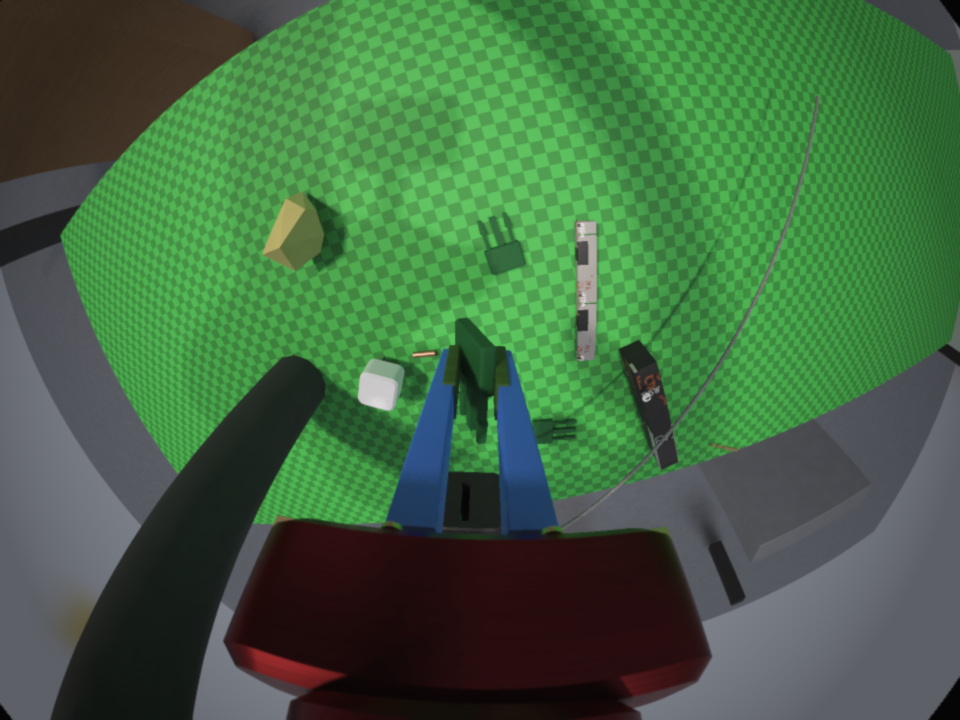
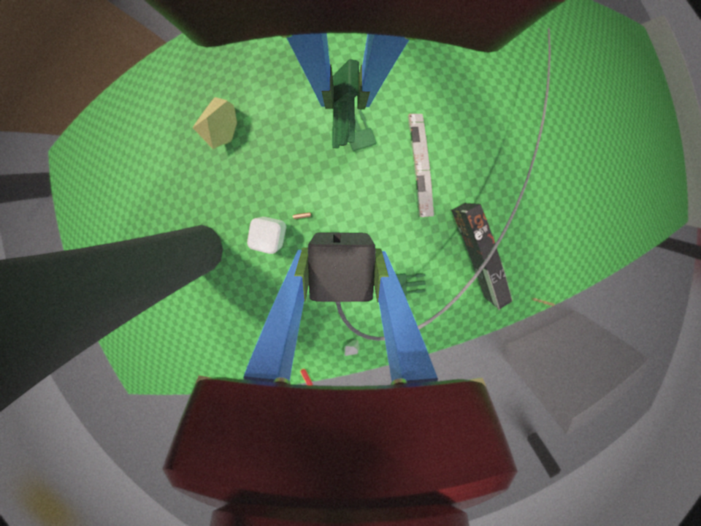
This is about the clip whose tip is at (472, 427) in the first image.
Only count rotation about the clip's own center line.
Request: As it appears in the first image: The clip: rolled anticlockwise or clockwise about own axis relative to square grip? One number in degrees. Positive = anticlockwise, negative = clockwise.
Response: 22
